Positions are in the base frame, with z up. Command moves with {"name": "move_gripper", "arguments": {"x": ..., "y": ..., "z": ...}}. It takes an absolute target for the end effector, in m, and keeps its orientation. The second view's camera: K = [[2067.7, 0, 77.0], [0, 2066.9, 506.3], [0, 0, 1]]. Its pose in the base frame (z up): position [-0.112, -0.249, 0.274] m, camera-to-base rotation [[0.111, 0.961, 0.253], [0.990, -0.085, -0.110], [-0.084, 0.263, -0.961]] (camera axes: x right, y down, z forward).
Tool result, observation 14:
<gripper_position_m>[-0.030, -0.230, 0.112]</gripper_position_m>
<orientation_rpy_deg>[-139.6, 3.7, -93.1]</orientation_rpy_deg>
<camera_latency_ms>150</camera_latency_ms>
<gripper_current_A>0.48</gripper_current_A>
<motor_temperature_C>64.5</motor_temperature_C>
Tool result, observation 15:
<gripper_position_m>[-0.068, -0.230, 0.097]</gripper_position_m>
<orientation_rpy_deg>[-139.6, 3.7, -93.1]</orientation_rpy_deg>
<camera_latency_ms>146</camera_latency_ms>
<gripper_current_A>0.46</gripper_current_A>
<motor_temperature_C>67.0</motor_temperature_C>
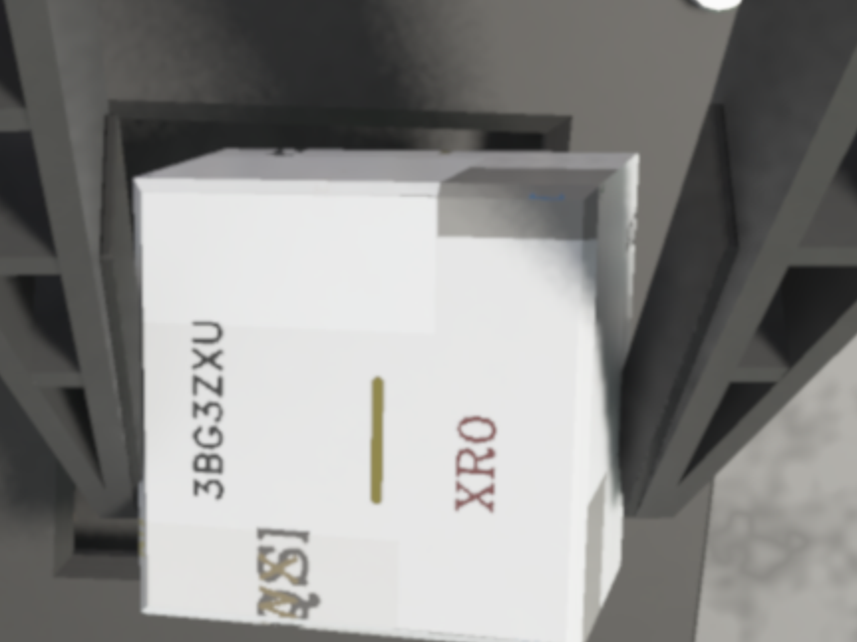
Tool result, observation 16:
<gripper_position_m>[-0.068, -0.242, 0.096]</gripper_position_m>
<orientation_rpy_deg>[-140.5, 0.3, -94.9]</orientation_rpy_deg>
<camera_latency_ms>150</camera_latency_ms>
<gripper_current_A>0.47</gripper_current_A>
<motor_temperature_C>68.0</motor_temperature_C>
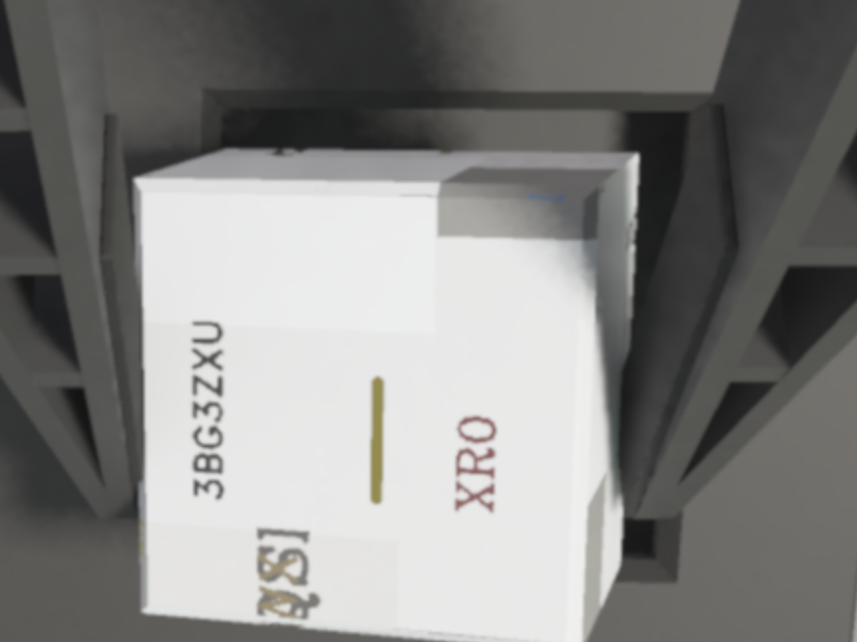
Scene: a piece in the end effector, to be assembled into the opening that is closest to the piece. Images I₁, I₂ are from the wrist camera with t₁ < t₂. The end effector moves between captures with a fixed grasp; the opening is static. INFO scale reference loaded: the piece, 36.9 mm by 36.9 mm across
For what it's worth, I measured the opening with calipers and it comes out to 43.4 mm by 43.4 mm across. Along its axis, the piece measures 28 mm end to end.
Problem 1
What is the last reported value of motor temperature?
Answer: 68.0 C
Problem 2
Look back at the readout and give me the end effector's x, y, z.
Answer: [-0.068, -0.242, 0.096]
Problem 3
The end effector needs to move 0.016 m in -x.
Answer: {"name": "move_gripper", "arguments": {"x": -0.084, "y": -0.242, "z": 0.096}}
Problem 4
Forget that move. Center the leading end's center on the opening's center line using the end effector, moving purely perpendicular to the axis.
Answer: {"name": "move_gripper", "arguments": {"x": -0.067, "y": -0.239, "z": 0.096}}
